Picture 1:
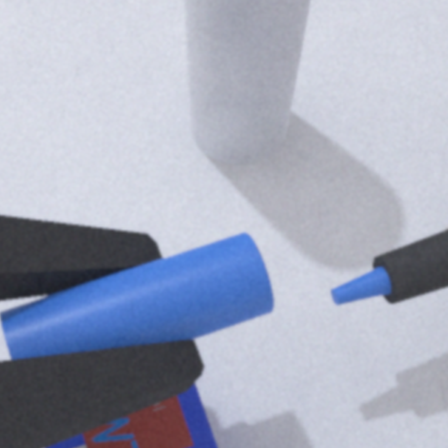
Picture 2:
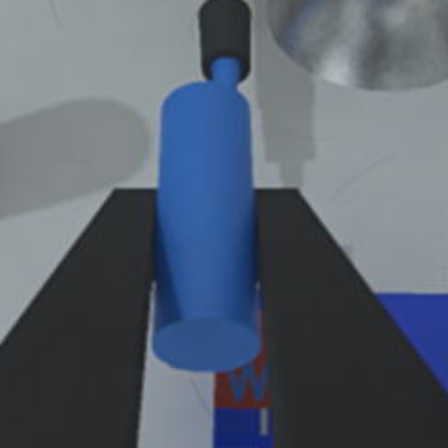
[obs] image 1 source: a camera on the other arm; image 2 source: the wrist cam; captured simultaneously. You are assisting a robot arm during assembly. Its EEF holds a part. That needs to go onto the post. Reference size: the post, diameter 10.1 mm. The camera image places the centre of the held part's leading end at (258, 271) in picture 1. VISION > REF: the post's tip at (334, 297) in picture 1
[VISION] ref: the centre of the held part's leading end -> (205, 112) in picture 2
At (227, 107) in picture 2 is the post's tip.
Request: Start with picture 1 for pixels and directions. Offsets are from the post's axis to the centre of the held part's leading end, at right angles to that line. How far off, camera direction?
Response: 10.4 mm too close to the camera.

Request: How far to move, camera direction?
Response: 10.4 mm away from the camera.

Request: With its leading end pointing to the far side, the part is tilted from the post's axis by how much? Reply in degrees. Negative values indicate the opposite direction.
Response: -1

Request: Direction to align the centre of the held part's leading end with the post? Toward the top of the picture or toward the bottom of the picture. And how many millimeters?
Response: Down, 8.2 mm
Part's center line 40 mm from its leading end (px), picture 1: (18, 352)
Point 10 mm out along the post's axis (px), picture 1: (282, 315)
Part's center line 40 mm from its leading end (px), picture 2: (205, 340)
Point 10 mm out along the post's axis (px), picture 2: (228, 149)
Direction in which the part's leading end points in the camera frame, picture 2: [0.00, -0.80, 0.60]
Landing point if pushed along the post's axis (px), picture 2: (205, 51)
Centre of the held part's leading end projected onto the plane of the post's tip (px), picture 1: (335, 246)
